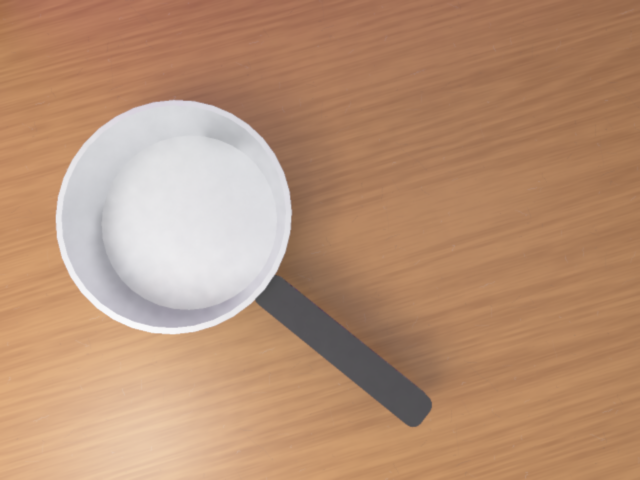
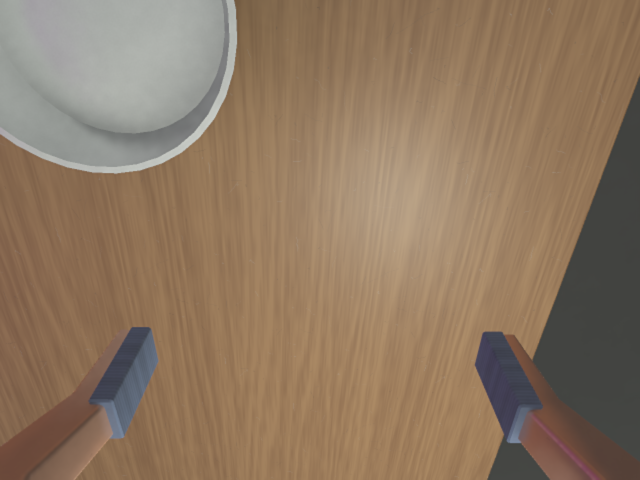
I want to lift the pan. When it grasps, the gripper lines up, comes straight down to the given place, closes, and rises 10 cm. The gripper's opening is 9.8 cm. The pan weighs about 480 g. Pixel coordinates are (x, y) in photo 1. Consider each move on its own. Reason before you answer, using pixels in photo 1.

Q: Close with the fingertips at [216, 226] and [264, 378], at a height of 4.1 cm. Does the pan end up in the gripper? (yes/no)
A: Way in: clear.
Between the pads: nothing. They close 0.3 cm short of it.
Answer: no

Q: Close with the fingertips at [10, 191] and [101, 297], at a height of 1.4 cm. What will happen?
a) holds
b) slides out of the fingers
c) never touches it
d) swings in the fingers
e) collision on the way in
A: Way in: a finger hits the pan at [96, 298].
Answer: e
